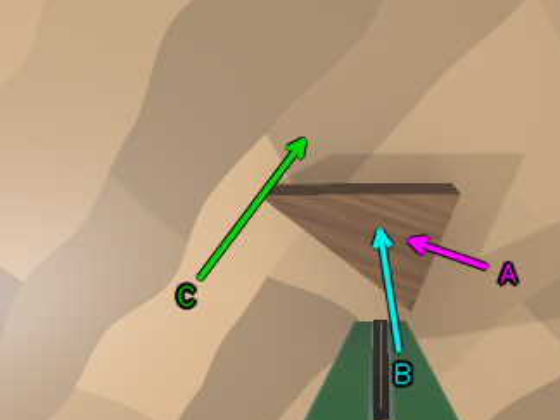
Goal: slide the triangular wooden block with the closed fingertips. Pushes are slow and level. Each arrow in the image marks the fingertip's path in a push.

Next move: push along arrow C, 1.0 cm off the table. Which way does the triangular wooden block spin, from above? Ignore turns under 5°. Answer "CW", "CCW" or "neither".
CW
